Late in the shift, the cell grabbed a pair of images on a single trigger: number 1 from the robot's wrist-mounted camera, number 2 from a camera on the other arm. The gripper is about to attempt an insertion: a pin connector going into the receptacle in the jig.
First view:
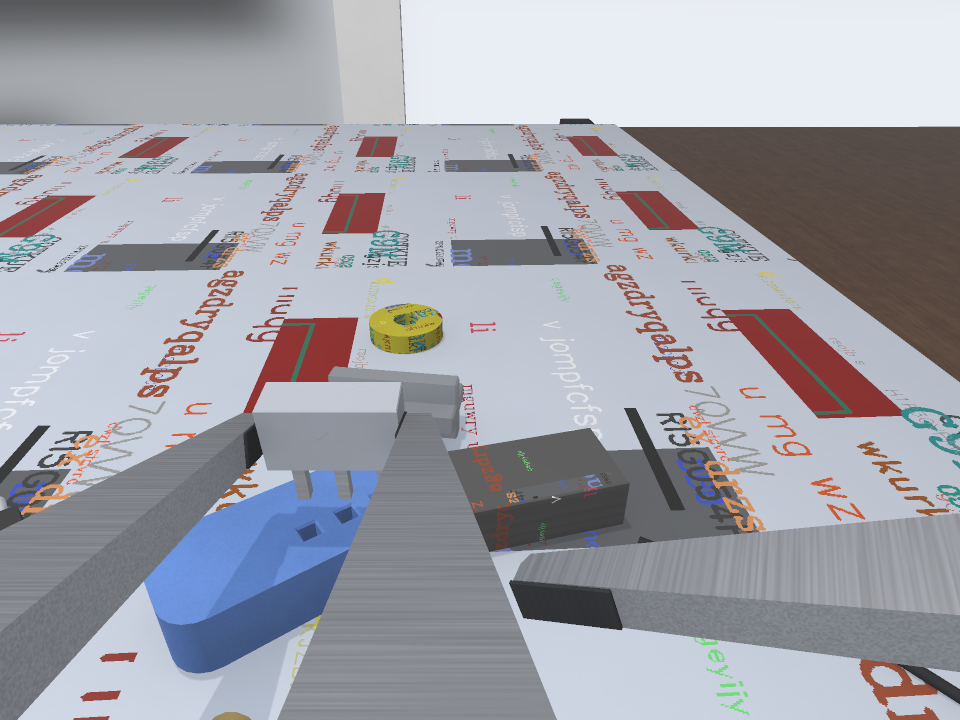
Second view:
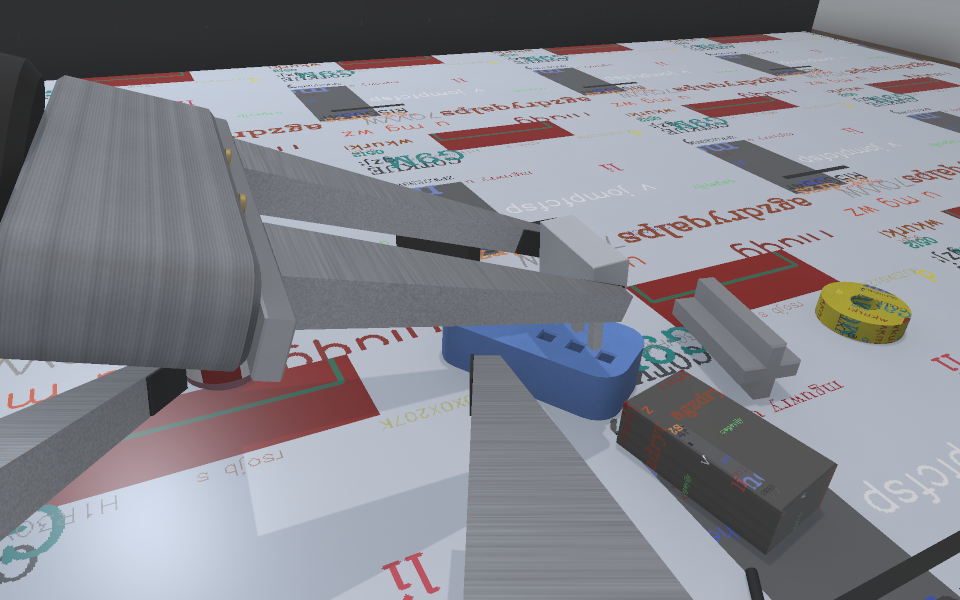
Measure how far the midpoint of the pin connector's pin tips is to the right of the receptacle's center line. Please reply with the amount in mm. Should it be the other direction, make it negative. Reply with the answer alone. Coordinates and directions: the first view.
0.4
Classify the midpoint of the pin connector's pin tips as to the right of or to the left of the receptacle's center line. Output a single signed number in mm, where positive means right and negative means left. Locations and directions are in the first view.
0.4
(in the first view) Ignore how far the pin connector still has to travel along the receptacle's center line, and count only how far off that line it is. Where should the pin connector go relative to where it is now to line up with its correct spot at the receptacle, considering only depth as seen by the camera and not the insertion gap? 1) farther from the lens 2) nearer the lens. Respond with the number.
1
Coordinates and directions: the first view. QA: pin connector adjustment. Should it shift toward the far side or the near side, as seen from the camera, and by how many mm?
Far side, 1.1 mm
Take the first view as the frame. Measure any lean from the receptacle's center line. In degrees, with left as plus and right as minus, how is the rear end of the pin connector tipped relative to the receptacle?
+1.7°
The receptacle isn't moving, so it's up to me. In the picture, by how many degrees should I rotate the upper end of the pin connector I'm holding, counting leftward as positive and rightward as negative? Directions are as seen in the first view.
-1.7°
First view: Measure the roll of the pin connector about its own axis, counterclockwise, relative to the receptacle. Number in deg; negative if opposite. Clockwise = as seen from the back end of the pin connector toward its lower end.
-36.6
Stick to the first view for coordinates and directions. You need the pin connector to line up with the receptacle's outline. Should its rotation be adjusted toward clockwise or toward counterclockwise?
It should be adjusted toward counterclockwise.
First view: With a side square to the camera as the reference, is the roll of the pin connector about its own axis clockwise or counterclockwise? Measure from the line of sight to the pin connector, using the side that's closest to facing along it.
clockwise
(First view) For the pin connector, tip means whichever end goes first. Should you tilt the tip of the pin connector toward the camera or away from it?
toward
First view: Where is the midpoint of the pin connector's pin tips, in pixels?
(346, 494)
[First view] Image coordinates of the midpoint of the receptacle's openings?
(347, 512)
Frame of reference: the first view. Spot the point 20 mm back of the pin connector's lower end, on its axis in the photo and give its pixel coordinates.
(337, 444)
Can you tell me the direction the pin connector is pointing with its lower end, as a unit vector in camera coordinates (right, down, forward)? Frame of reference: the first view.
[0.00, 0.82, 0.57]
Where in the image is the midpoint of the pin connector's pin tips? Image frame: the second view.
(577, 329)
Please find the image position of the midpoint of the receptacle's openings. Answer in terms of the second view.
(576, 346)
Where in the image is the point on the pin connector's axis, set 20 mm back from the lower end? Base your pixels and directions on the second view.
(580, 282)
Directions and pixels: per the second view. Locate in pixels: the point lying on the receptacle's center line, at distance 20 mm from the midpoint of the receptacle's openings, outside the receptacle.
(582, 300)
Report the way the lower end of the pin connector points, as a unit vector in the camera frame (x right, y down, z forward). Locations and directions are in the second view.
[0.03, 0.84, 0.54]
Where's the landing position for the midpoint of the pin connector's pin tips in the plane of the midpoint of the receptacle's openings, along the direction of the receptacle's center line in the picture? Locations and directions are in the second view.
(574, 347)
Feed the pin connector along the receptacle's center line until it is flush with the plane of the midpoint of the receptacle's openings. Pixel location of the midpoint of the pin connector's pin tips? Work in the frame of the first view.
(348, 515)
